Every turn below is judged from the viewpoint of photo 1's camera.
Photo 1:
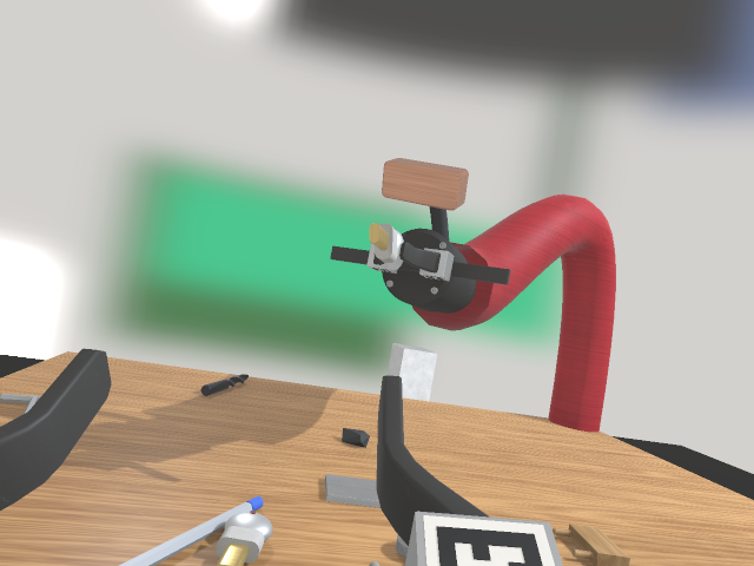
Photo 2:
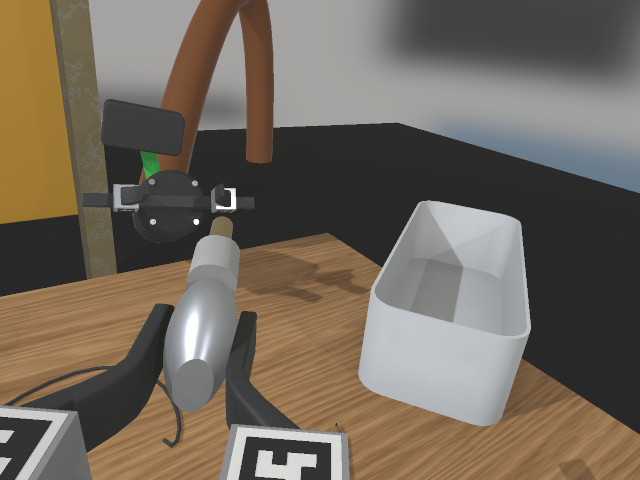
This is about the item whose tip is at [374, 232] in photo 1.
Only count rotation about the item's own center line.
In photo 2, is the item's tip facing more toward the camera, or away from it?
Away

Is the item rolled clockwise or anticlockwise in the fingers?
Anticlockwise
